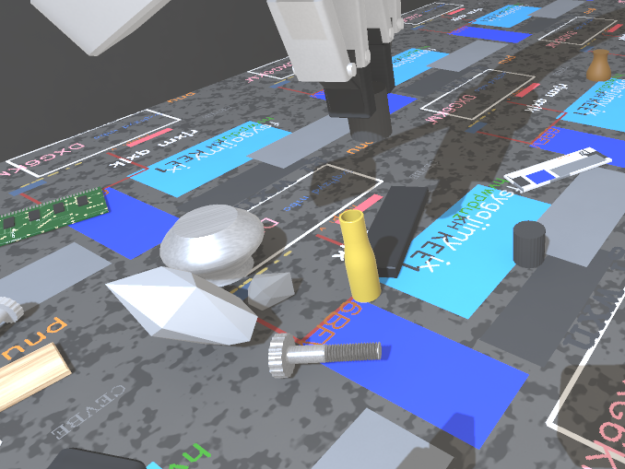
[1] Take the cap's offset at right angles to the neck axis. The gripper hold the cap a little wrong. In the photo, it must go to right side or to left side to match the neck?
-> Left side

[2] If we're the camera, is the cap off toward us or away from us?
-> toward us

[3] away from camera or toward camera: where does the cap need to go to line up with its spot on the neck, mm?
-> away from camera, 6.2 mm
